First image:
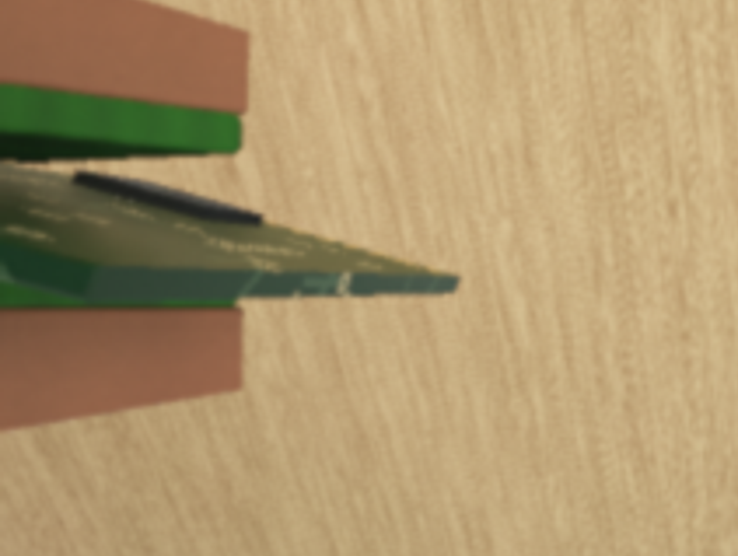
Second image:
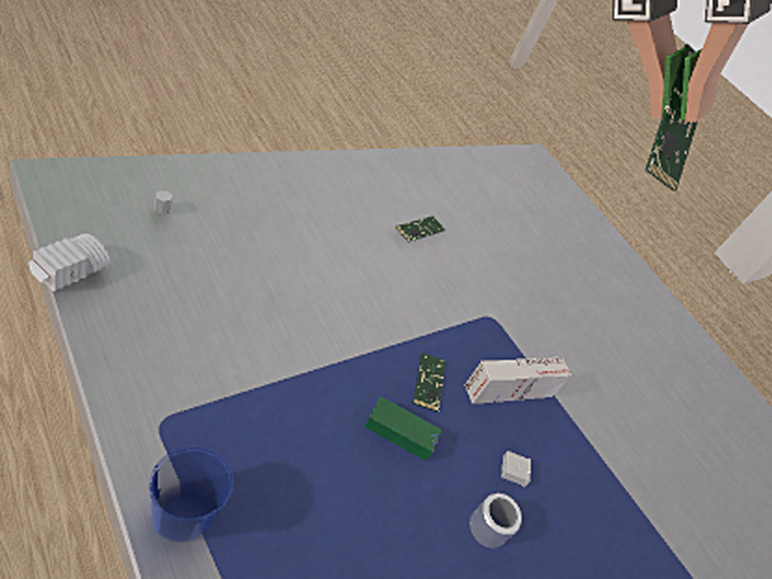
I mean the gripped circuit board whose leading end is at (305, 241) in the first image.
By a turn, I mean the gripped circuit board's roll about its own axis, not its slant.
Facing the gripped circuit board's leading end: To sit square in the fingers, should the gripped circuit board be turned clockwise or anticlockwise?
clockwise

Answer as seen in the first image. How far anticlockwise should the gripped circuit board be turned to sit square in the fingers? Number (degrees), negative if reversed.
16

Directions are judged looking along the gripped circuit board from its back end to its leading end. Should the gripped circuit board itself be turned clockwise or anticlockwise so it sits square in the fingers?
anticlockwise
